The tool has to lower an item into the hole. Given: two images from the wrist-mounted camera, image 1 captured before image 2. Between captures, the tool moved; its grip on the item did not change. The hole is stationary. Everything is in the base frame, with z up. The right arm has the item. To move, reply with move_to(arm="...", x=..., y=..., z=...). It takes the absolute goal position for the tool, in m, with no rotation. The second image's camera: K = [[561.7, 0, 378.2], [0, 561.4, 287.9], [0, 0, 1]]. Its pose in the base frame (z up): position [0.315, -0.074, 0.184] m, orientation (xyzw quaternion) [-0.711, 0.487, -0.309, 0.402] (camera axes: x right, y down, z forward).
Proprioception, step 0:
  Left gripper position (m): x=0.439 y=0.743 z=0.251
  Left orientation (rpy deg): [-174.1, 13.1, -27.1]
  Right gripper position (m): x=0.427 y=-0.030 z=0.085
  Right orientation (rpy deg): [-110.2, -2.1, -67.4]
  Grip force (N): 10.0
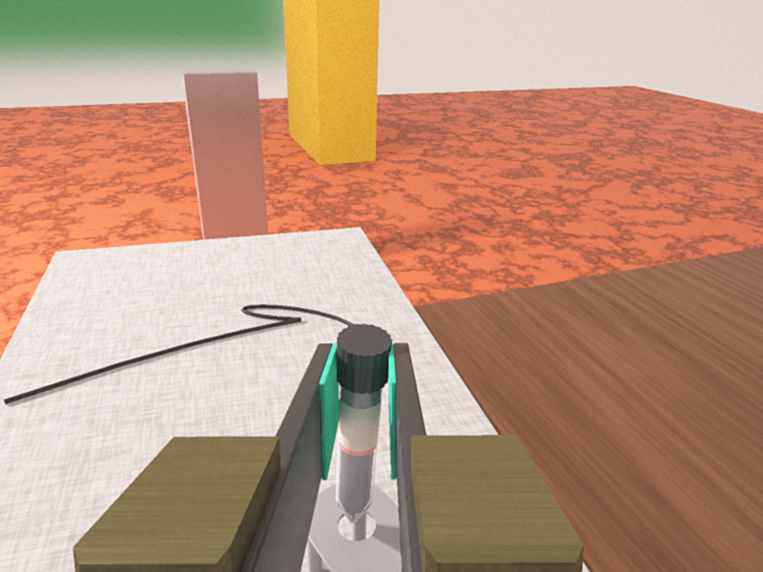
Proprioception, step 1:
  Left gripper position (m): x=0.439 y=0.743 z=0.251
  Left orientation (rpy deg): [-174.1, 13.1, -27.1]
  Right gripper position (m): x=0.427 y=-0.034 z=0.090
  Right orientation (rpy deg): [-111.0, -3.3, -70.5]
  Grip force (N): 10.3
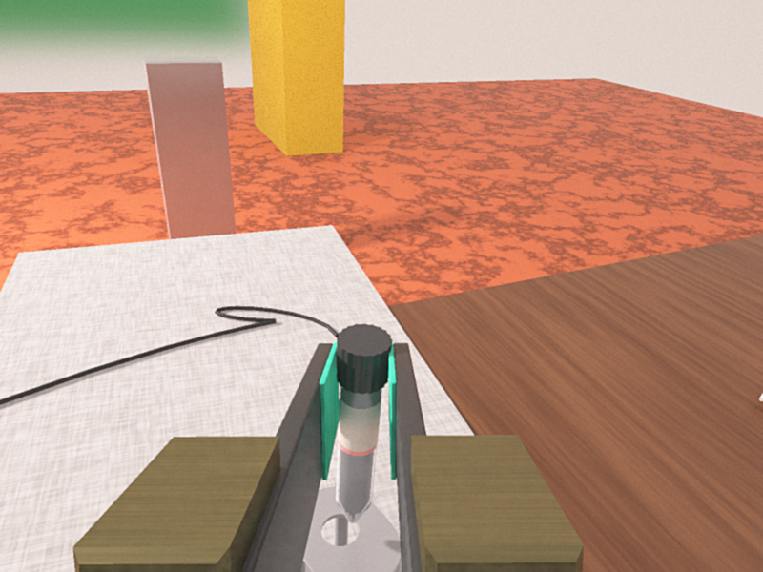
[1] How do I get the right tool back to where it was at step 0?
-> move_to(arm="right", x=0.427, y=-0.030, z=0.085)

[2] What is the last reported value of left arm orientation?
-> [-174.1, 13.1, -27.1]

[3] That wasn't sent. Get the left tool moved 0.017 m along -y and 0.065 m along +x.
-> move_to(arm="left", x=0.504, y=0.726, z=0.251)
